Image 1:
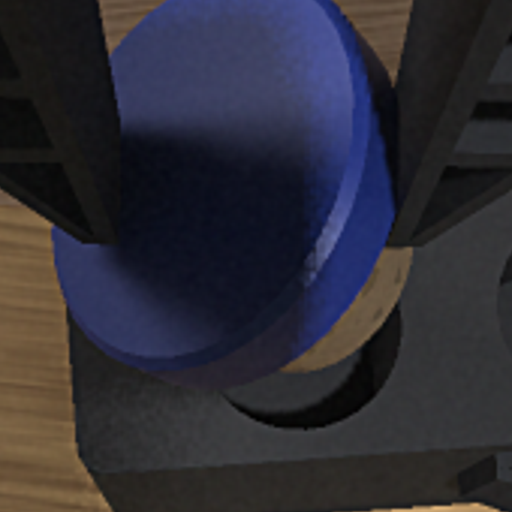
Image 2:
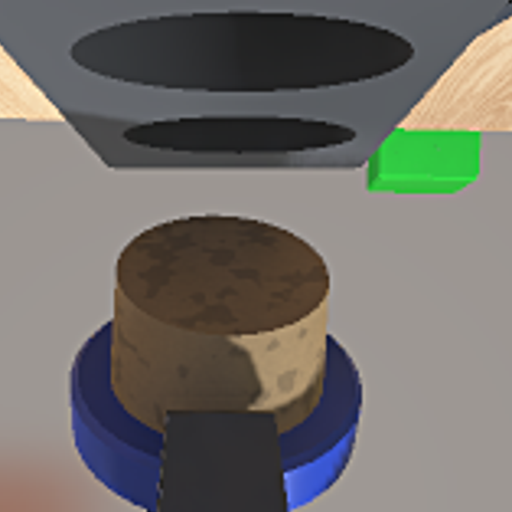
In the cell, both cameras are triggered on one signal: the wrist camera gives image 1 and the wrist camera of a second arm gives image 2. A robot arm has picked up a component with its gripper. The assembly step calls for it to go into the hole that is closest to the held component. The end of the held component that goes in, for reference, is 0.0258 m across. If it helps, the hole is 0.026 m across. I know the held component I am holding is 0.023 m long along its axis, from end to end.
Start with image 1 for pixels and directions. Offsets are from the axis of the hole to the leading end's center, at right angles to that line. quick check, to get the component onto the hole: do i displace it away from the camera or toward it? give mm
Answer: toward the camera, 1.9 mm
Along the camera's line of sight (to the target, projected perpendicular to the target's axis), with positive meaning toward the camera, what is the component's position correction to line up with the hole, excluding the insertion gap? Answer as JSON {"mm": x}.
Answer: {"mm": 1.9}
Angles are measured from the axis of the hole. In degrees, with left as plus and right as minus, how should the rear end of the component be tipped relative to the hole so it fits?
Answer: -34°
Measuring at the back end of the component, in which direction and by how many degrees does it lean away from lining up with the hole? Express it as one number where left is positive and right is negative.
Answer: +34°
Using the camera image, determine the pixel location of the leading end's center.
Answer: [312, 262]
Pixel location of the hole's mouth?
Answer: [298, 327]
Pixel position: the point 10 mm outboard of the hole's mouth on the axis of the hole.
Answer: [305, 295]
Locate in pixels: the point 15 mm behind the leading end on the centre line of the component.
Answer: [236, 206]
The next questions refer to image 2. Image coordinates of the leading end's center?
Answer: [223, 271]
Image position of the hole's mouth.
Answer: [239, 136]
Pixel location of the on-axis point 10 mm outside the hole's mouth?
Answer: [239, 230]
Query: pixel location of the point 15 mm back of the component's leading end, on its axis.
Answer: [217, 376]
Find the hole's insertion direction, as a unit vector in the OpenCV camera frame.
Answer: [0.00, -0.98, -0.19]
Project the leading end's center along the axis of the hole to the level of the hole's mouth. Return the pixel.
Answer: [223, 136]
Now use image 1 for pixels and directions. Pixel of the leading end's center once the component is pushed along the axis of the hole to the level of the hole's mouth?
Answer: [301, 312]
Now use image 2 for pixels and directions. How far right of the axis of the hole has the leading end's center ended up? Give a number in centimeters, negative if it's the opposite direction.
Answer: -0.18
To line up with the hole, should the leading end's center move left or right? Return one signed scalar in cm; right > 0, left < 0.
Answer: 0.18
